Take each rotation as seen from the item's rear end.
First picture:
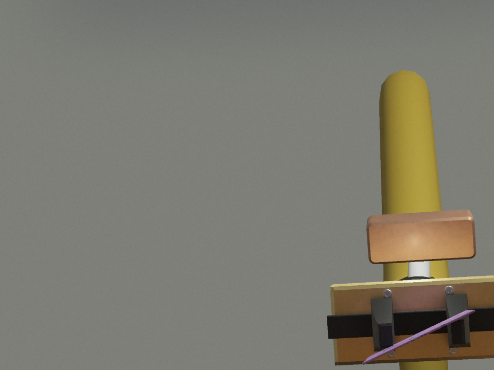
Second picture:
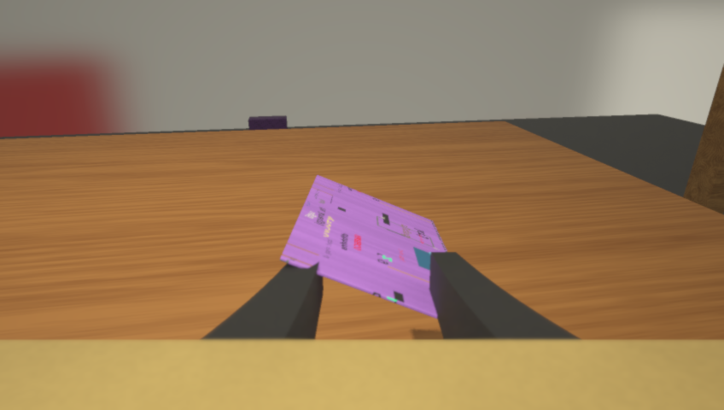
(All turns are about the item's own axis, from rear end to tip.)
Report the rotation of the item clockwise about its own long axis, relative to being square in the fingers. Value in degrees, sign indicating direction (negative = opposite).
22
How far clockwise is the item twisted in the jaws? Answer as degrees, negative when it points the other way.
22
